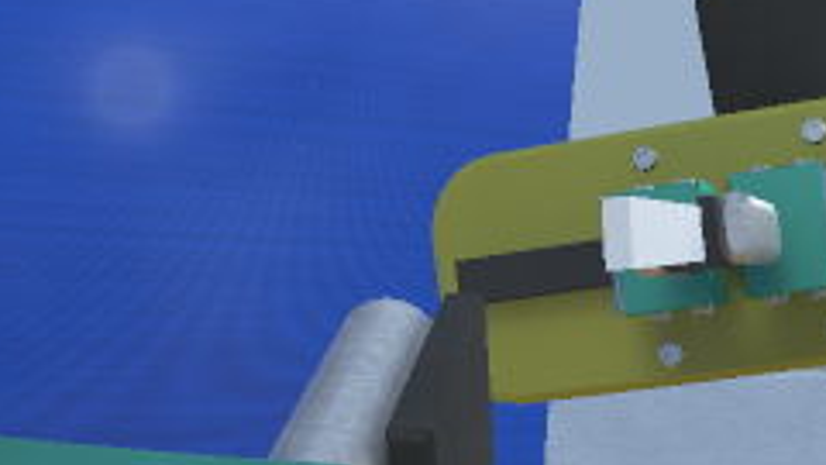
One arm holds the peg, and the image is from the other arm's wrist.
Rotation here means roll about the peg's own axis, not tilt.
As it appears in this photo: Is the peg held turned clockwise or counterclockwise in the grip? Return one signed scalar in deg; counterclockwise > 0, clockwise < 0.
-5
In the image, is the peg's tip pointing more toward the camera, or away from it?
toward
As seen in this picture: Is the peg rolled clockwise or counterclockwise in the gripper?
clockwise
